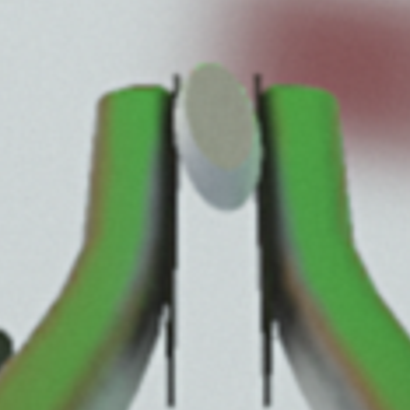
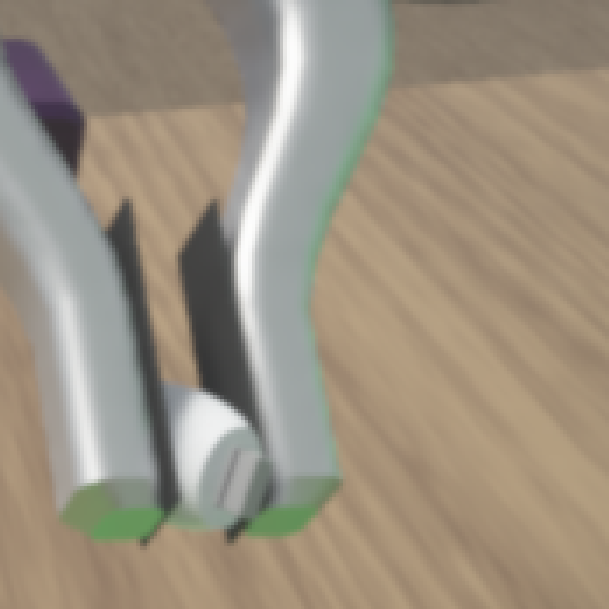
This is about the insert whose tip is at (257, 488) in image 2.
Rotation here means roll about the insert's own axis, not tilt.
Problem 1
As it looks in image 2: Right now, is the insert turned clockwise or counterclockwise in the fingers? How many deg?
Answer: Clockwise, 16 deg
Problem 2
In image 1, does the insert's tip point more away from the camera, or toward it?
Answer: Away
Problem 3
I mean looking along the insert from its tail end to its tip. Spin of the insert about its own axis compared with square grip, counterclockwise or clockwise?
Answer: Counterclockwise
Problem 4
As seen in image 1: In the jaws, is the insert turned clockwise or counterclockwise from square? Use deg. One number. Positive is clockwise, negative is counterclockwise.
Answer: -16
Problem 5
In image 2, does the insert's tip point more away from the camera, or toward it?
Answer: Toward
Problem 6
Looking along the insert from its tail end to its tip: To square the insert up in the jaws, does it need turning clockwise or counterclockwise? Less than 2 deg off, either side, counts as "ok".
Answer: Clockwise
